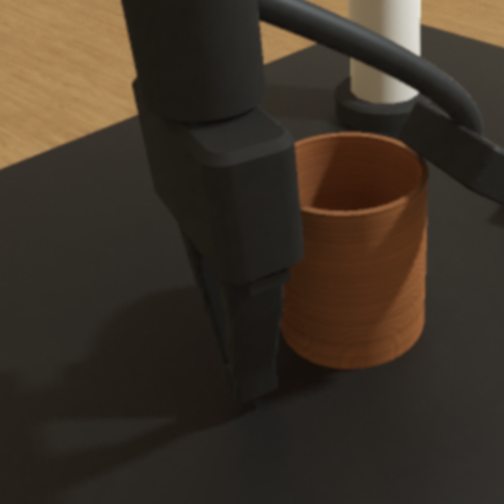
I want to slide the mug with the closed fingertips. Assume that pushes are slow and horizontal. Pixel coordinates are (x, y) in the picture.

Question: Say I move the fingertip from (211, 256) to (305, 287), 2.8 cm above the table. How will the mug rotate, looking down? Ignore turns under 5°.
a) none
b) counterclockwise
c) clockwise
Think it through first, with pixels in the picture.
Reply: In the picture, it goes mostly right.
The center of mass is at (340, 262). Projected to the push's height, it's at (341, 284).
The push's line passes below the center of mass.
Pushing right, below the center of mass, turns it counterclockwise.
Answer: b
